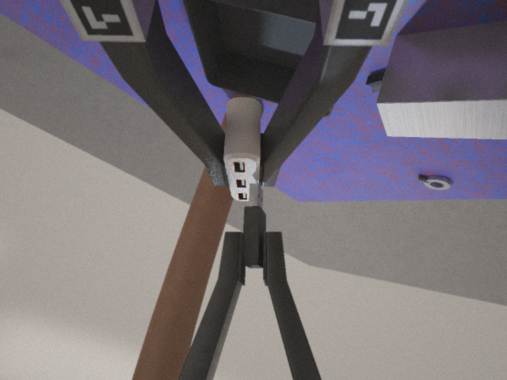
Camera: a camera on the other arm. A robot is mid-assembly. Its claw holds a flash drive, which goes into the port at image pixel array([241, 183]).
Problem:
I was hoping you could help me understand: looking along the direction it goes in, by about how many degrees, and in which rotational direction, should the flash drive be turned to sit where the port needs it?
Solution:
13° clockwise
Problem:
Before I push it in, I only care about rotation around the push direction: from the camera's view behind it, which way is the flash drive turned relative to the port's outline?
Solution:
Counterclockwise
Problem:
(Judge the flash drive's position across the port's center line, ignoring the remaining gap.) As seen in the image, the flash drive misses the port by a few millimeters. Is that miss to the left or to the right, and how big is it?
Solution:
To the right, 8 mm
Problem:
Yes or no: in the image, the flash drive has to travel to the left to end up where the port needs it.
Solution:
Yes
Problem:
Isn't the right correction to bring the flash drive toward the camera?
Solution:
No
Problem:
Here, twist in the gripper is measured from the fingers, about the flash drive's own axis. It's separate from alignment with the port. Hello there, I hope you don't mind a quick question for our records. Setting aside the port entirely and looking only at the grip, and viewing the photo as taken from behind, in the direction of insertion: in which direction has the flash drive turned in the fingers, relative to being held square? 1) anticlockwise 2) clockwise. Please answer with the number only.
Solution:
1
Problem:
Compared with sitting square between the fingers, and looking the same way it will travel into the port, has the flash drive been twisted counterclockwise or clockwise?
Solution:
counterclockwise
